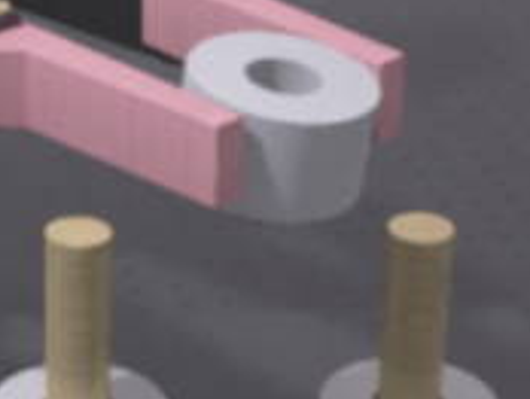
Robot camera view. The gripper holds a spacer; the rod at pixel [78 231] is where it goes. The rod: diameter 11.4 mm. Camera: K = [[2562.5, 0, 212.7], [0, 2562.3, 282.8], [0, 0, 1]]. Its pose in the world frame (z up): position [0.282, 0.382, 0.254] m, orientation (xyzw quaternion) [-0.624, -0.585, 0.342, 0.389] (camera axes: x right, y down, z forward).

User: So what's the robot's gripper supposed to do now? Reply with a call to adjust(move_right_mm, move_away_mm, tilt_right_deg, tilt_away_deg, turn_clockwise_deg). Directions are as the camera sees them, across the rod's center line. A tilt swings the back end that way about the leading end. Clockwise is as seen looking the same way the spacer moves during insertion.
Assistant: adjust(-31.3, 9.2, -7, 3, 0)

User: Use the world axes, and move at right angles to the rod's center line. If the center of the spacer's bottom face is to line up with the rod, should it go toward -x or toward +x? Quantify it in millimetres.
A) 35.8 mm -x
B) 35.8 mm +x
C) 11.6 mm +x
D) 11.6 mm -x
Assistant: D

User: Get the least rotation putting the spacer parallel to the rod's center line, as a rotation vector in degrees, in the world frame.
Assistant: [7, -4, 0]

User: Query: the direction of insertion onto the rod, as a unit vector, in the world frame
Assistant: [0.00, 0.00, -1.00]

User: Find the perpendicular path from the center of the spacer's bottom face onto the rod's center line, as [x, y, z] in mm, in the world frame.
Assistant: [-11.6, -30.4, 0.0]

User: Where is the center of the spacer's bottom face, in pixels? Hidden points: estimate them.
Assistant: (265, 175)

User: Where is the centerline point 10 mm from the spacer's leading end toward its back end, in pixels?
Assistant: (275, 122)

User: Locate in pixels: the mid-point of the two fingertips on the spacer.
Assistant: (312, 129)

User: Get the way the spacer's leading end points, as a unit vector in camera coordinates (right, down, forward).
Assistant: [-0.15, 0.85, 0.51]

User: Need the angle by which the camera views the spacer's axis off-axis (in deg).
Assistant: 62

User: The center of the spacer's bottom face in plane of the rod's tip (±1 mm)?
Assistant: No

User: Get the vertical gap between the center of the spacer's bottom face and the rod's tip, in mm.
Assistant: 15.9

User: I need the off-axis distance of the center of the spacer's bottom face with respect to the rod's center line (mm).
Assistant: 32.6
